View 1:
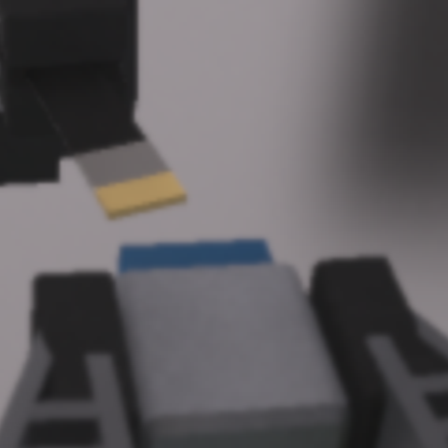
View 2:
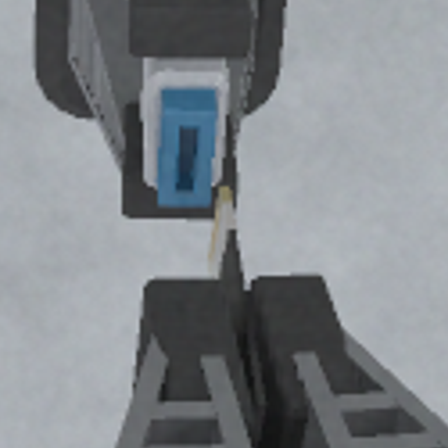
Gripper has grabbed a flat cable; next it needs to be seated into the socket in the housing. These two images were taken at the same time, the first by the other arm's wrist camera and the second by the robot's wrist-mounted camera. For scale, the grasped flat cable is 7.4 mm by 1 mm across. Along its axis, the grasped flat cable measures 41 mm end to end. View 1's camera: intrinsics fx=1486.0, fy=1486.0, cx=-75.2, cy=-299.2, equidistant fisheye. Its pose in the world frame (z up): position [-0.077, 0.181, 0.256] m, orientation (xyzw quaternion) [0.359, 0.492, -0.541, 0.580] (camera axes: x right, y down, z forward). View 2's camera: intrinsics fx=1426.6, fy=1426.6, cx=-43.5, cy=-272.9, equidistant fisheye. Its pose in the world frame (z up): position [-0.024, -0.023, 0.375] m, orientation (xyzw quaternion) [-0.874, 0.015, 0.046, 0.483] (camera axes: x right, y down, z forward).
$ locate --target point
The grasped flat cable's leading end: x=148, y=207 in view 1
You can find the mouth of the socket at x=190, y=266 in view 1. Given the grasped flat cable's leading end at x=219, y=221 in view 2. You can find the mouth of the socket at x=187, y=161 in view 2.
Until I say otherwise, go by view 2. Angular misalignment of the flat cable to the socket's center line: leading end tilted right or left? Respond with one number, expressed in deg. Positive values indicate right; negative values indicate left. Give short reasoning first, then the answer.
Leading end at x=219, y=221
20 mm back along its center line: x=233, y=316
If it were straight, that would be at x=229, y=356
The difference has a component of 6.0 px right
At about 11.95 px/mm, that's 6.0 / 11.95 = 0.5 mm
Its rear end leans asin(0.5 / 20) = 1° that way, so its leading end points left
Answer: -1

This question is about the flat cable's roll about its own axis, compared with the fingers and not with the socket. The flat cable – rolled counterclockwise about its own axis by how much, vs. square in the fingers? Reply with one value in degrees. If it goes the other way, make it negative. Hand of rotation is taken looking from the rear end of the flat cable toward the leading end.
-4

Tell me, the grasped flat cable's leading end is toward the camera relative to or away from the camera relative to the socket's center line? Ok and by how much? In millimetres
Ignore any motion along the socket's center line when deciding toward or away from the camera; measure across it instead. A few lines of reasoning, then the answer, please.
View 2: leading end at x=219, y=221, socket at x=187, y=161
View 1: leading end at x=148, y=207, socket at x=190, y=266
Let g be the gap along the axis, d the offset away from view 2's camera, and s the offset to the right in view 2
s ≈ 2.8 mm
In view 2 it looks 6.1 mm out along the axis: 0.55 g + 0.84 d - 0.01 s = 6.1
In view 1 it looks 6.3 mm out along the axis: 0.61 g - 0.32 d - 0.72 s = 6.3
Solving: g = 13.0 mm, d = -1.2 mm
Answer: 1.2 mm toward

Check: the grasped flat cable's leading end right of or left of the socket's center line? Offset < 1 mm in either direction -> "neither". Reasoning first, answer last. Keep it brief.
Leading end at x=219, y=221, socket at x=187, y=161
Gap along the axis ≈ 13.0 mm
Pushed straight in, it lands at x=212, y=149
Its miss has a component of 26.6 px right
Scale that way ≈ 9.59 px/mm
Offset = 26.6 / 9.59 = 2.8 mm
Answer: Right

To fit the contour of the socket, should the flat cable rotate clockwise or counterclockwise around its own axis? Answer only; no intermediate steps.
Counterclockwise

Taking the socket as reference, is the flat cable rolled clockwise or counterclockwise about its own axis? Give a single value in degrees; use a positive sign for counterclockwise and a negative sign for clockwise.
-5

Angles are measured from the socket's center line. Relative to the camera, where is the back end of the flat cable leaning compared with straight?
Toward the camera

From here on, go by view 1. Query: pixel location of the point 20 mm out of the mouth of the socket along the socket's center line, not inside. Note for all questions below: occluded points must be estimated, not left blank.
x=155, y=142

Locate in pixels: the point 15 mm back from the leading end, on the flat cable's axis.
x=96, y=126

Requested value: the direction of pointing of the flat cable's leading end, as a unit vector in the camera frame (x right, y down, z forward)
[0.21, 0.24, -0.95]

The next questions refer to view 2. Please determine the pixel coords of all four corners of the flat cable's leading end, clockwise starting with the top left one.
x=219, y=186, x=229, y=187, x=218, y=256, x=208, y=255

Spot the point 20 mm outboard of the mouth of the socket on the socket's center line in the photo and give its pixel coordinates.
x=193, y=277

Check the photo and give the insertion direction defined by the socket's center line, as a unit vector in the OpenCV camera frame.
[0.11, -0.27, 0.96]

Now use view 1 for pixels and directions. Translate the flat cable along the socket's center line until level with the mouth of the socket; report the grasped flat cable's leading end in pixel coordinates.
x=169, y=292

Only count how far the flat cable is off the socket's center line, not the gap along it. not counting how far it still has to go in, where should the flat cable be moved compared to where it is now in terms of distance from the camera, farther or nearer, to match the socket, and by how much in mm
nearer, 2.1 mm

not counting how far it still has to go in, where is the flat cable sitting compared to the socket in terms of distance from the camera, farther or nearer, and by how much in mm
farther, 2.1 mm

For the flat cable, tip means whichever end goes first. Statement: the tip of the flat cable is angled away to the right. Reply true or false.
true

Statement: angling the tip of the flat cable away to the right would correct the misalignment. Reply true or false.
false
